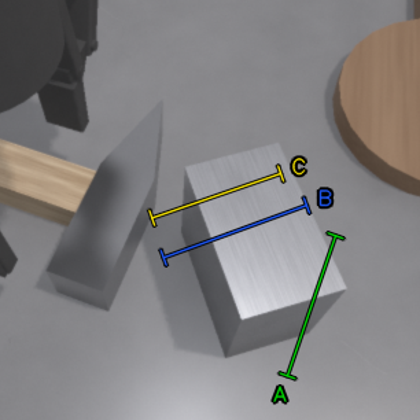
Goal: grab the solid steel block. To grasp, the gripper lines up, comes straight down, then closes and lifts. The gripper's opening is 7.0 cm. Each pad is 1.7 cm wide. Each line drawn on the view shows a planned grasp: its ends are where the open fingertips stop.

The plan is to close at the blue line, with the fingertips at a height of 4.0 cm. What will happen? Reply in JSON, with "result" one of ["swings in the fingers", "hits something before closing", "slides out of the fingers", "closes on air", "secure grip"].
{"result": "secure grip"}
